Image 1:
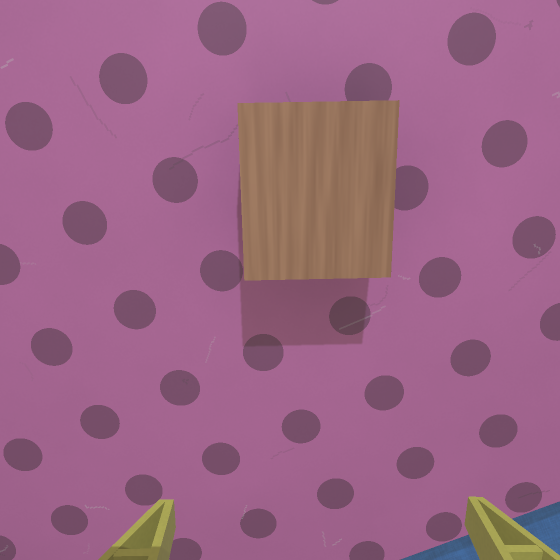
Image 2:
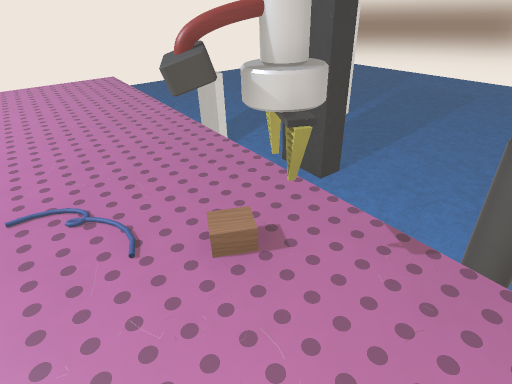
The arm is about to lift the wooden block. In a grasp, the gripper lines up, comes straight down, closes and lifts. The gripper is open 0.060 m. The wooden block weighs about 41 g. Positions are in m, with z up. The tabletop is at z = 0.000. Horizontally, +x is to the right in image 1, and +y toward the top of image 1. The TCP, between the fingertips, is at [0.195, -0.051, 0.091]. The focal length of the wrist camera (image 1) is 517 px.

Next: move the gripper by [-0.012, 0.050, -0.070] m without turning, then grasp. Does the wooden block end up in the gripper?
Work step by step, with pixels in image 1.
Open fingertips: [168, 212] and [364, 211]
Their height above the table: 0.021 m
Way in: a finger hits the wooden block at [381, 205].
Answer: No.

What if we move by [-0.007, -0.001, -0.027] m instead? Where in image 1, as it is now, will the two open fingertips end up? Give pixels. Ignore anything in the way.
[167, 439] and [401, 438]

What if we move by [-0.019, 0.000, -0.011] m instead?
[99, 479] and [366, 476]

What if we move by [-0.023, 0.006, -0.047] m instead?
[122, 379] and [331, 378]

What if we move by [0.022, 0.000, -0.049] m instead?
[279, 393] and [481, 391]

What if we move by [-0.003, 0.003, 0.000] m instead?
[160, 501] and [454, 499]

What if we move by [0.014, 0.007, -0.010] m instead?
[245, 453] and [517, 451]
